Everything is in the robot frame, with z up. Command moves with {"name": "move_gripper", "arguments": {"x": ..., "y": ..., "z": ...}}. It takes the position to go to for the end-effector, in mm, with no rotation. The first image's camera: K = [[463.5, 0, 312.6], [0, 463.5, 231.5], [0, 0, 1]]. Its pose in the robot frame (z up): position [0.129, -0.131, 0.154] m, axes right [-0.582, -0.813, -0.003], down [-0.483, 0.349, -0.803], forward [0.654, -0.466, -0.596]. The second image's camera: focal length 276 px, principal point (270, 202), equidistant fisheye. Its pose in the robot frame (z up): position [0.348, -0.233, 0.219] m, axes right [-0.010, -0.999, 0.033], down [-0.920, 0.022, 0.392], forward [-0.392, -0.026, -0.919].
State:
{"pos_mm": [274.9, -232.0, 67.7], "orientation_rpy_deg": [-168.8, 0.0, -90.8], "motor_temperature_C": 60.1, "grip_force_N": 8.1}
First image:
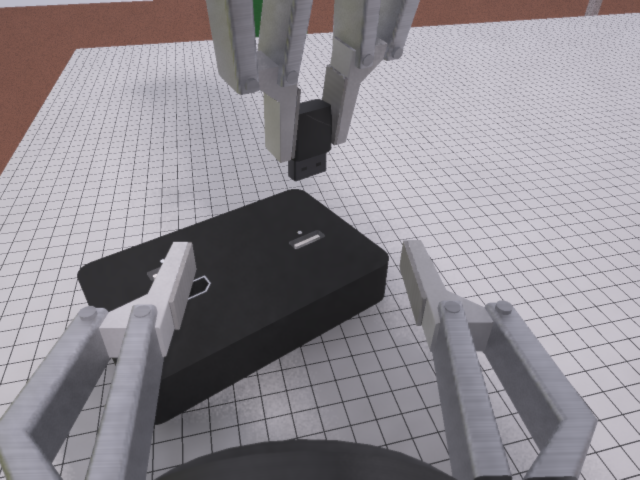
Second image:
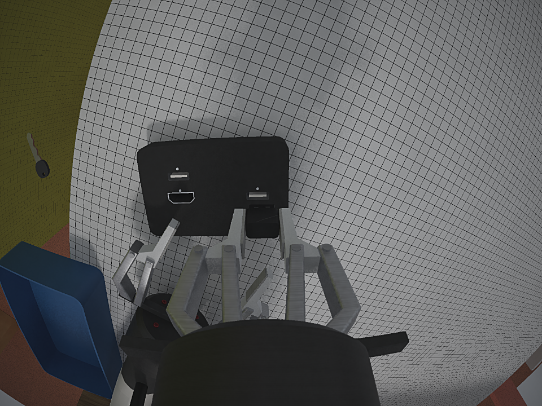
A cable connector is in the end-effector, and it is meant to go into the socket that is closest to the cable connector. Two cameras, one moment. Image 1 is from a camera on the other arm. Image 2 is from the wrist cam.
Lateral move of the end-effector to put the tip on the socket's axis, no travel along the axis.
{"name": "move_gripper", "arguments": {"x": 271.1, "y": -228.8, "z": 67.7}}
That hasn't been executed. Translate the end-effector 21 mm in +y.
{"name": "move_gripper", "arguments": {"x": 274.9, "y": -211.0, "z": 67.7}}
